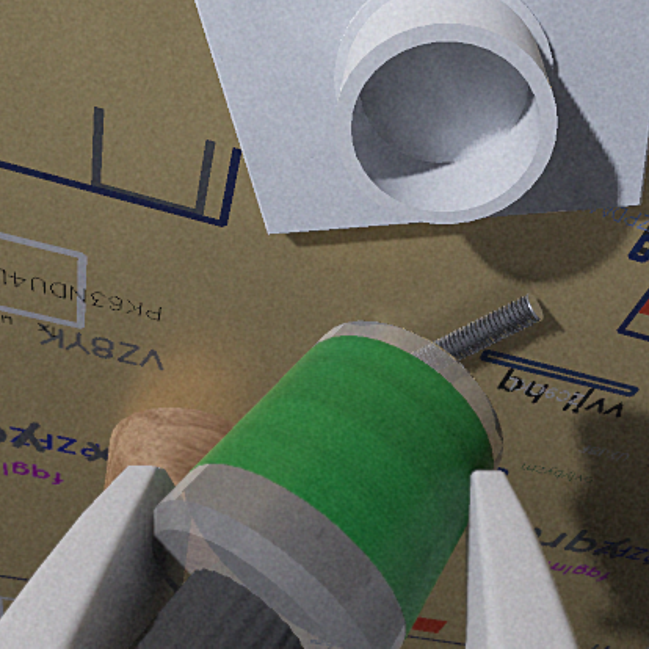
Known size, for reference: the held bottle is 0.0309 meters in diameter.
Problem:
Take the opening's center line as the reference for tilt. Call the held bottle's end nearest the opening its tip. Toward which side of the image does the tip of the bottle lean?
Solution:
Right
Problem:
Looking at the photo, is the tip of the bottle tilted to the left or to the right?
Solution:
To the right.
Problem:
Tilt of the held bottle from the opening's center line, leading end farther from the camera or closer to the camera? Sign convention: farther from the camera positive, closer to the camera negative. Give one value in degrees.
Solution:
4.1
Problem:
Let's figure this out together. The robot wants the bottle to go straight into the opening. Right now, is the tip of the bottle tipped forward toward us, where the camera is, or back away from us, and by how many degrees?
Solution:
Back away from us, 4.1 degrees.
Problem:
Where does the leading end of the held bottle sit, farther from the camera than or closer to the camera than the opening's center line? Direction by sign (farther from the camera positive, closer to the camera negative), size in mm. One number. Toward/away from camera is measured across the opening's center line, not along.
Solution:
20.3
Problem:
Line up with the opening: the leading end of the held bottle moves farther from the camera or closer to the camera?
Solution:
Closer
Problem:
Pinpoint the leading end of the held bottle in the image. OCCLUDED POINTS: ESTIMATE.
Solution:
(410, 400)
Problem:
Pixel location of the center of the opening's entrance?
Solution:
(445, 134)
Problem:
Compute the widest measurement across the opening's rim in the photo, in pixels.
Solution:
189 px
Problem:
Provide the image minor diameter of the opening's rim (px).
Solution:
169 px
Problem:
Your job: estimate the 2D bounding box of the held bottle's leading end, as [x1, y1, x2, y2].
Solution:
[333, 324, 494, 468]
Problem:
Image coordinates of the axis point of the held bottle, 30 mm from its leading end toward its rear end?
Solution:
(280, 574)
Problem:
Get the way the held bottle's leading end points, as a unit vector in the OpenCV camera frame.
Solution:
[0.47, -0.52, 0.71]
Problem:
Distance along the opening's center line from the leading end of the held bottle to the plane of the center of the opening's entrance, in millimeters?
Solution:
41.5 mm
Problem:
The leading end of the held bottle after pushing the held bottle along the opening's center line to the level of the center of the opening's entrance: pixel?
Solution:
(414, 229)
